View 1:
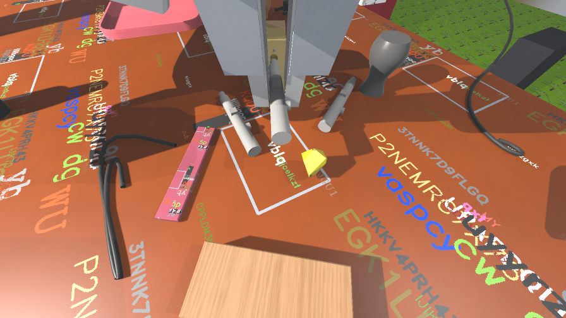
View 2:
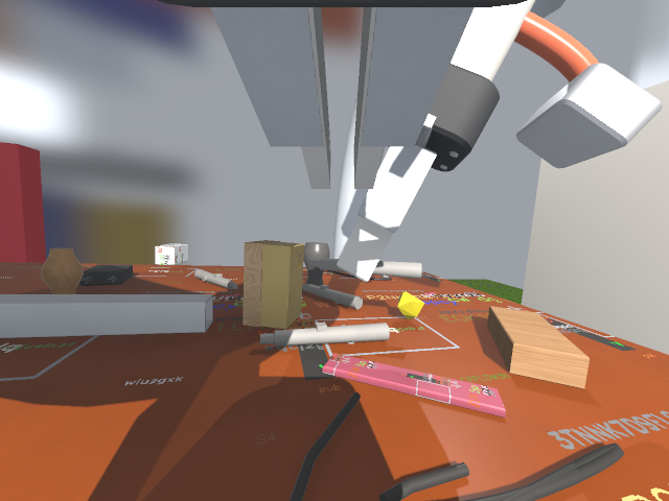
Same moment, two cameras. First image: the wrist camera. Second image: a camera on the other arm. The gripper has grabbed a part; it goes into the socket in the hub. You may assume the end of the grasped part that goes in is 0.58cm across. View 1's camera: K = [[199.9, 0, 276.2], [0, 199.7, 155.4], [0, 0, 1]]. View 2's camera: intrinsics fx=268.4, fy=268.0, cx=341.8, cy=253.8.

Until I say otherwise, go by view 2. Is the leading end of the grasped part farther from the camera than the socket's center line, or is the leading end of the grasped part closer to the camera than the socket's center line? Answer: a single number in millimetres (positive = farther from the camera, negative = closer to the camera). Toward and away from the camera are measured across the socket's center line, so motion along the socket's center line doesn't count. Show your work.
View 2: tip at (310, 263), socket at (299, 263)
View 1: tip at (273, 61), socket at (273, 58)
Let g be the gap along the axis, d the offset away from view 2's camera, and s the offset downward in view 2
s ≈ -1.3 mm
In view 2 it looks 7.4 mm out along the axis: 0.95 g + 0.31 d = 7.4
In view 1 it looks -0.4 mm across the axis (right is positive): 0.98 d - 0.18 s = -0.4
Solving: g = 8.0 mm, d = -0.6 mm
So: -0.6

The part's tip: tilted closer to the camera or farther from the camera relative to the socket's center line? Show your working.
If it were straight, the part would be seen about 74° from end-on
It's seen about 76° from end-on
Its back end leans 76 - 74 = 2° farther from the camera, so its tip points closer to the camera
So: closer

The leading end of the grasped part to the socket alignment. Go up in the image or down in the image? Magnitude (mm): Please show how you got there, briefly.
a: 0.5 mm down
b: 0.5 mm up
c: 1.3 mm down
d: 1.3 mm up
Tip at (310, 263), socket at (299, 263)
Gap along the axis ≈ 8.0 mm
Pushed straight in, it lands at (299, 262)
Its miss has a component of 1.7 px up in the image
Scale that way ≈ 1.35 px/mm
Offset = 1.7 / 1.35 = 1.3 mm
So: c
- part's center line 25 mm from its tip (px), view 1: (275, 80)
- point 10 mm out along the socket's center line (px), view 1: (274, 65)
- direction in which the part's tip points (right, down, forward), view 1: [-0.07, -0.81, 0.58]
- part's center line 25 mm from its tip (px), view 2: (343, 265)
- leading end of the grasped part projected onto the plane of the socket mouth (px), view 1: (273, 56)

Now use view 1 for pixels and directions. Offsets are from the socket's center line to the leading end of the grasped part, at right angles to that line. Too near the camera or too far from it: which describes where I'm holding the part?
Too near the camera.
